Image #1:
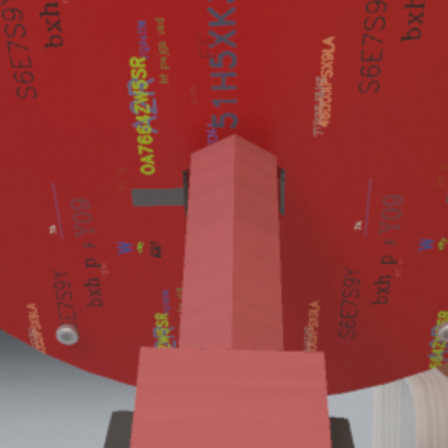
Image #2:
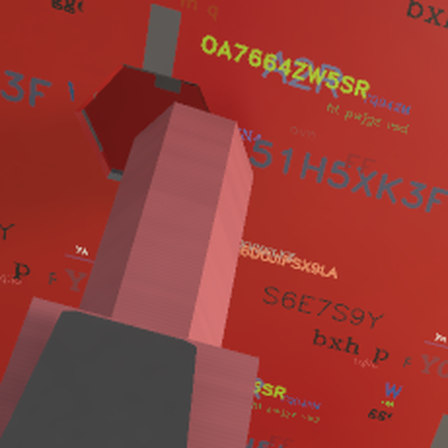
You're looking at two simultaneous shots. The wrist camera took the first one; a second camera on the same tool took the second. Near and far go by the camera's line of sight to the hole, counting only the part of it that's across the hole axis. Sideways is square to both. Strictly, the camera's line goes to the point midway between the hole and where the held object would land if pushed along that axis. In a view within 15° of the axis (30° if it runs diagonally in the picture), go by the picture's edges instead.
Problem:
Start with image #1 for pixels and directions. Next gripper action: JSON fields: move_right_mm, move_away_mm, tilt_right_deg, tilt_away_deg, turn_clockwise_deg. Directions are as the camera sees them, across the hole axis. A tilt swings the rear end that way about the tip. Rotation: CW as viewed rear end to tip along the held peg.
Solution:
{"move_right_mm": 0.2, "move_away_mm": 5.9, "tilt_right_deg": 0, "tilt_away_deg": 0, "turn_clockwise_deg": -3}
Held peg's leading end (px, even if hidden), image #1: (233, 173)
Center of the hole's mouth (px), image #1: (234, 194)
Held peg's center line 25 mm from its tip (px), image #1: (231, 277)
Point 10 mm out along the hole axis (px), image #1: (233, 232)
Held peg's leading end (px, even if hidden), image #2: (195, 154)
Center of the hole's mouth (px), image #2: (151, 132)
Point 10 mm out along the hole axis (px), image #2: (138, 173)
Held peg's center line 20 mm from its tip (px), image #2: (173, 242)
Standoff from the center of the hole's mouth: 2.4 mm
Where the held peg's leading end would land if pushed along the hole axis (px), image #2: (198, 145)
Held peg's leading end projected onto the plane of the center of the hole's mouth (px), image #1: (233, 164)
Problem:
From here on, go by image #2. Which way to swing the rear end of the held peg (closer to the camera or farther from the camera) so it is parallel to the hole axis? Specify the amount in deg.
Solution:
0 degrees
